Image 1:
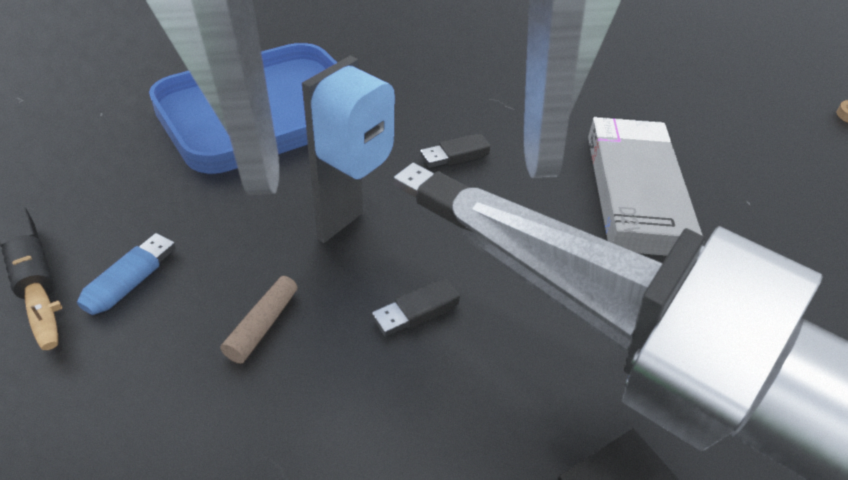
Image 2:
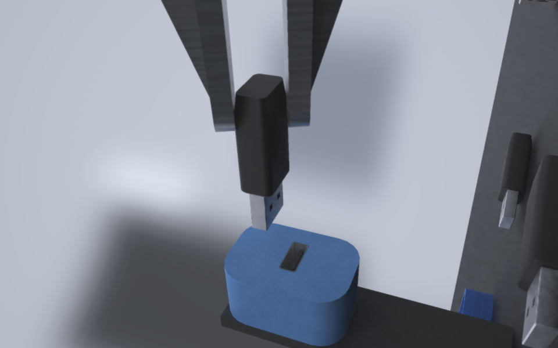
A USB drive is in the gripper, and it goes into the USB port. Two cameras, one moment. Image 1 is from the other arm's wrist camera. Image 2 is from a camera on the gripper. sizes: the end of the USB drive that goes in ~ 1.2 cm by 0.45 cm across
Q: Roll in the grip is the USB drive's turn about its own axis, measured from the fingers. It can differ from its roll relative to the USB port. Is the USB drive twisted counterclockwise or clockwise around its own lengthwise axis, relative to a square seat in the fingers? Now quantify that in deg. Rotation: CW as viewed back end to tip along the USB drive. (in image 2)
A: Clockwise, 25°

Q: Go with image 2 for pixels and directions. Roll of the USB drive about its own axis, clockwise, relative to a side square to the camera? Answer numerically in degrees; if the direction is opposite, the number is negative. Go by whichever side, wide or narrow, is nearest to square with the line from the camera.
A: 25

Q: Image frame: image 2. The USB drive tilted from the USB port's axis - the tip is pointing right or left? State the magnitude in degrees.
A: 0°

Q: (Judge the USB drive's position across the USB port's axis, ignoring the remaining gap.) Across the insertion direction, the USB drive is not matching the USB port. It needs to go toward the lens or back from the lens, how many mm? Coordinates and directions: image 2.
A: Back from the lens, 13.0 mm.

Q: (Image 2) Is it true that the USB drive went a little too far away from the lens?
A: No
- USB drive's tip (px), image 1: (403, 173)
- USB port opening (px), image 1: (374, 131)
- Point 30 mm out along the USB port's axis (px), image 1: (429, 160)
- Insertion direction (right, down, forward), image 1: [-0.79, -0.47, 0.40]
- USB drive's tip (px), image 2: (268, 216)
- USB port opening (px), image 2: (294, 256)
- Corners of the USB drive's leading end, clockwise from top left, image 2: (269, 201), (283, 205), (267, 231), (251, 227)
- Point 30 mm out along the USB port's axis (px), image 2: (292, 181)
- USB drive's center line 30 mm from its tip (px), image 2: (261, 120)
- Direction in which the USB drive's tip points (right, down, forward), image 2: [0.04, 0.82, 0.57]
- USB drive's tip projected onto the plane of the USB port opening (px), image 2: (272, 287)
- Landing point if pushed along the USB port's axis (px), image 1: (350, 145)
